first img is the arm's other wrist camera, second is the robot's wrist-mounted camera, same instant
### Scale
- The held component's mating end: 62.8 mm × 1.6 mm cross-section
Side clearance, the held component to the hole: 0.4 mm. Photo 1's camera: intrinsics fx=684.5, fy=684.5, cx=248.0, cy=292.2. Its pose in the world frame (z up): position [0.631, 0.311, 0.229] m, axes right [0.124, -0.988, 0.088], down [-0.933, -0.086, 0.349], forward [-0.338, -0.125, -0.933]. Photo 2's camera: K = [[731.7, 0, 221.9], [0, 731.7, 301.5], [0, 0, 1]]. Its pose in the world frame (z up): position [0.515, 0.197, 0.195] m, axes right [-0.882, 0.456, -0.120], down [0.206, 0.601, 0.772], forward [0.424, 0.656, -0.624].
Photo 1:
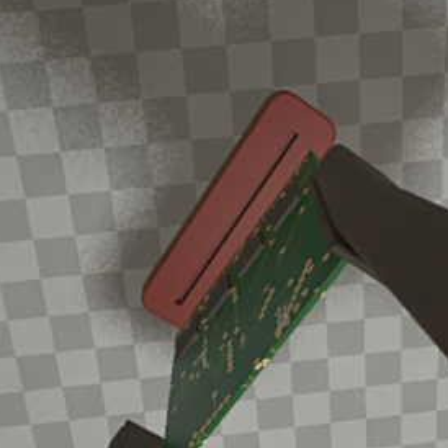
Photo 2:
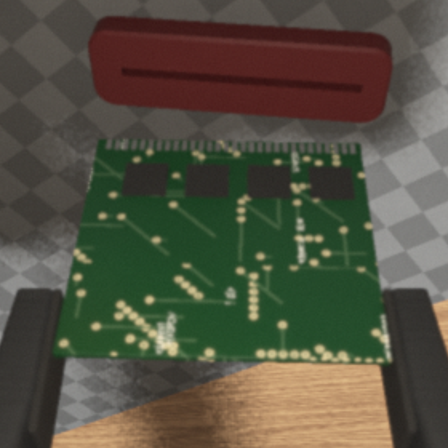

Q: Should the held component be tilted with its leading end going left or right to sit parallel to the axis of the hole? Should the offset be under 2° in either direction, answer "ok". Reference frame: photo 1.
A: left
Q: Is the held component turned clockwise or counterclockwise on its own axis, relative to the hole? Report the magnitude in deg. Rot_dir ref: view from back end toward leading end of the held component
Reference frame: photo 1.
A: 0°
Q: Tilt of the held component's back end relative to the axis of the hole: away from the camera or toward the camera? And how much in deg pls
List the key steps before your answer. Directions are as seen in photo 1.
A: Leading end at [241, 247]
50 mm back along its center line: [250, 339]
If it were straight, that would be at [262, 321]
The difference has a component of 15.1 px away from the camera
At about 4.62 px/mm, that's 15.1 / 4.62 = 3.3 mm
Its back end leans asin(3.3 / 50) = 4° that way, so its leading end points toward the camera
Answer: away, 4°
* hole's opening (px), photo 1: [234, 222]
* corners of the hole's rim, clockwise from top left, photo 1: [291, 130], [298, 135], [181, 306], [174, 302]
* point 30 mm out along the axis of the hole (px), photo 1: [242, 251]
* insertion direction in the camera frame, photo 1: [-0.09, -0.35, 0.93]
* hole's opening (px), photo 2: [240, 80]
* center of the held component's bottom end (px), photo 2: [229, 143]
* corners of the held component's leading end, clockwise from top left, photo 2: [103, 138], [355, 142], [354, 148], [103, 143]
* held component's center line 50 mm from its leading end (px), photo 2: [223, 303]
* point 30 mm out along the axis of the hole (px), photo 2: [227, 153]
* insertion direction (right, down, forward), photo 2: [0.12, -0.77, 0.62]
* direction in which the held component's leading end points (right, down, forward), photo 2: [0.03, -0.77, 0.63]
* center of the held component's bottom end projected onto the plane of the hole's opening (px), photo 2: [240, 79]
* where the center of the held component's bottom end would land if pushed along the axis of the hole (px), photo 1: [235, 222]
